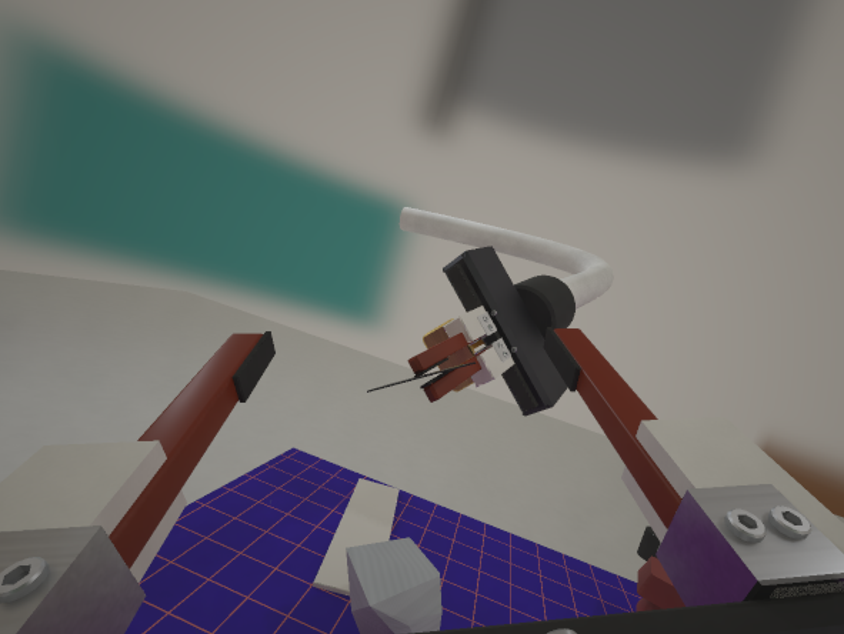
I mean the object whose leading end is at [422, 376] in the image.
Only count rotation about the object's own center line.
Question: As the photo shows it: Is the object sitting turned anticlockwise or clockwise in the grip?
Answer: clockwise

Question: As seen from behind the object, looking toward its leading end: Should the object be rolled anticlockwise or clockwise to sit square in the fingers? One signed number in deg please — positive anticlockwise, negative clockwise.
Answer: -14

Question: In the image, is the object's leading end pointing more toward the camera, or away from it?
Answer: toward

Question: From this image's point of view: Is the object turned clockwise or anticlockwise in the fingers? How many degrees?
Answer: 14 degrees clockwise
